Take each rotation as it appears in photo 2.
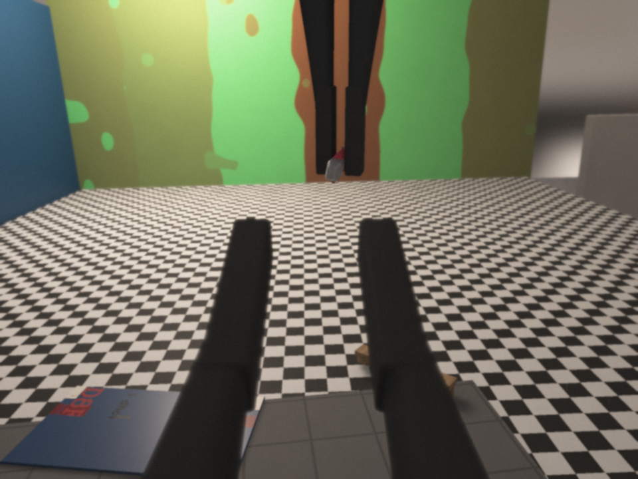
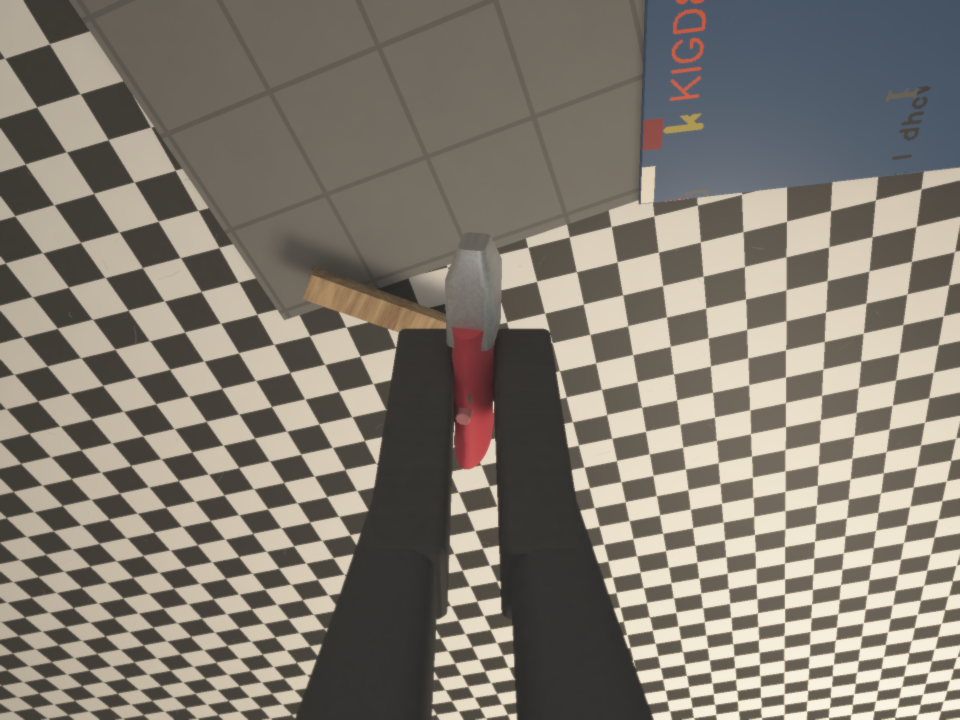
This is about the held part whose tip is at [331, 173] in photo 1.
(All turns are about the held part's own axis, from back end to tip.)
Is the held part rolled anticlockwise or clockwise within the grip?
Clockwise
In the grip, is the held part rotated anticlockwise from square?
No
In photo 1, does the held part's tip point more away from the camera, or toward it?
Toward
